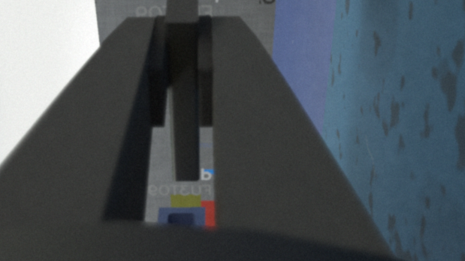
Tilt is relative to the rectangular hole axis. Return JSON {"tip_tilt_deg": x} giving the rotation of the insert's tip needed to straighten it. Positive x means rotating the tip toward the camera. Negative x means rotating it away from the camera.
{"tip_tilt_deg": 10}

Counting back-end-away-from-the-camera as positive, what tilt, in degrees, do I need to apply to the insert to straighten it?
10 degrees

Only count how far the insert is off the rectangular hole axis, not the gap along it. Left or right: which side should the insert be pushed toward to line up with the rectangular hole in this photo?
left

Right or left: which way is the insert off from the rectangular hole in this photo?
It's off to the right.

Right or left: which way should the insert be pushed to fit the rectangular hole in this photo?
It should be pushed to the left.

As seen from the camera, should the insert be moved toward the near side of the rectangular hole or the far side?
near

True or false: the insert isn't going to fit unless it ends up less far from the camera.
True

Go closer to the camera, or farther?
Closer.
